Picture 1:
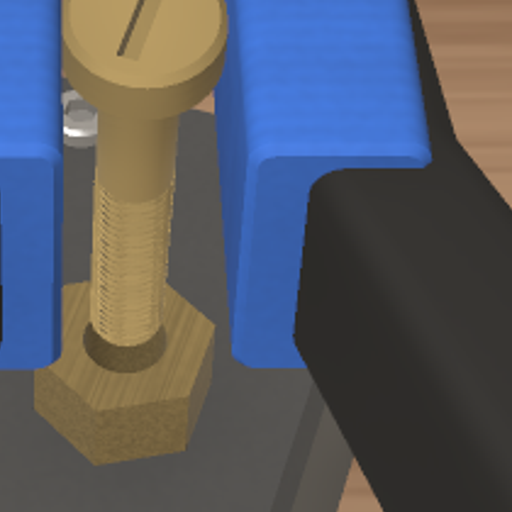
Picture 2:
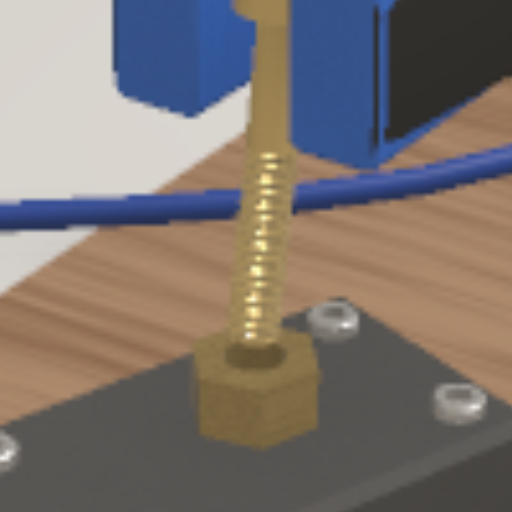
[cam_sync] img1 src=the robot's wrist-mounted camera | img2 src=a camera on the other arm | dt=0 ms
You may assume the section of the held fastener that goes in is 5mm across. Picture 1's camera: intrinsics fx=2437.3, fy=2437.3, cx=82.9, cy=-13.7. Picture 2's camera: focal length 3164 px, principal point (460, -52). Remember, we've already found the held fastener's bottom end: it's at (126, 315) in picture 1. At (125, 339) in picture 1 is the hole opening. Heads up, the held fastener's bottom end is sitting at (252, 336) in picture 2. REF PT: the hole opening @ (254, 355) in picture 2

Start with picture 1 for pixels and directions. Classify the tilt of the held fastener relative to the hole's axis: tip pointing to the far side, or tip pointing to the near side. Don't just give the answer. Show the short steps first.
If it were straight, the held fastener would be seen about 39° from end-on
It's seen about 29° from end-on
Its top leans 39 - 29 = 10° to the near side, so its tip points to the far side
=> Far side

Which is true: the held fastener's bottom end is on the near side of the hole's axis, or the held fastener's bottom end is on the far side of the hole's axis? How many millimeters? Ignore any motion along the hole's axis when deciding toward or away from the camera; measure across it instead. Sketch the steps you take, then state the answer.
Picture 1: tip at (126, 315), hole at (125, 339)
Picture 2: tip at (252, 336), hole at (254, 355)
Let g be the gap along the axis, d the offset away from picture 1's camera, and s the offset to the right in picture 1
s ≈ 0.0 mm
In picture 1 it looks 1.6 mm out along the axis: 0.62 g + 0.78 d = 1.6
In picture 2 it looks 1.7 mm out along the axis: 0.86 g - 0.41 d + 0.31 s = 1.7
Solving: g = 2.1 mm, d = 0.3 mm
=> Far side, 0.3 mm
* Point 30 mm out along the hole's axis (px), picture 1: (136, 22)
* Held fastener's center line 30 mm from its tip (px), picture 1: (142, 59)
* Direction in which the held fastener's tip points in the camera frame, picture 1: [-0.02, 0.60, 0.80]
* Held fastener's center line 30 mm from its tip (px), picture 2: (284, 20)
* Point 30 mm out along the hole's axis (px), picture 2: (255, 57)
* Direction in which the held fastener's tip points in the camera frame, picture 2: [-0.11, 0.96, 0.25]
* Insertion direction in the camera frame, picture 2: [-0.03, 0.92, 0.40]
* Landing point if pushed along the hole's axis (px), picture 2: (252, 356)
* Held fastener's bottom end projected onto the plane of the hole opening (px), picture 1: (125, 335)

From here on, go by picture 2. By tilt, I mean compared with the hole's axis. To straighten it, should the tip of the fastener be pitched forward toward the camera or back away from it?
The tip should be pitched back away from the camera.

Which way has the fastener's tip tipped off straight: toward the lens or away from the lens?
Toward the lens, by 8°.

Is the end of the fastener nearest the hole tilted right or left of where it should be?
left

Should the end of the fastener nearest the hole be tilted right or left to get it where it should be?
right
